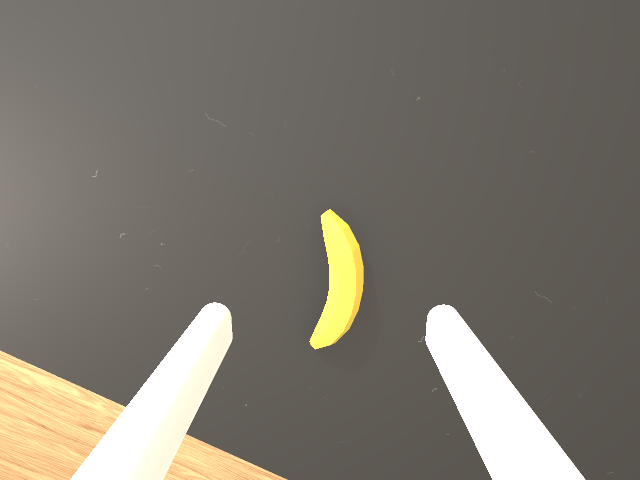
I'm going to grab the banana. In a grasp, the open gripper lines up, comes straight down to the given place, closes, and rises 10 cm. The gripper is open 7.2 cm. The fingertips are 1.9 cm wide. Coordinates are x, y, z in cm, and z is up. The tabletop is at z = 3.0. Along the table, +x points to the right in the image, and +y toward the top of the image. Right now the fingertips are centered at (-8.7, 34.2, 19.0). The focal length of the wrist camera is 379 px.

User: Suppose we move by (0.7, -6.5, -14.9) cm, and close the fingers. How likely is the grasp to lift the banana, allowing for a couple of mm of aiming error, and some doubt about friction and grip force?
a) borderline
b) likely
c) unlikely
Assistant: a

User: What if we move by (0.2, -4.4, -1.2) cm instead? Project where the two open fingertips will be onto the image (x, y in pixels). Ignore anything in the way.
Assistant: (248, 405) and (415, 408)

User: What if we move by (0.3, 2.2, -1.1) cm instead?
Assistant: (242, 261) and (429, 262)

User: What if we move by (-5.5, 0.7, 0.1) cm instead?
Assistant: (83, 308) and (277, 310)

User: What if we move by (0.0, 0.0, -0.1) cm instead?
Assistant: (233, 324) and (425, 326)
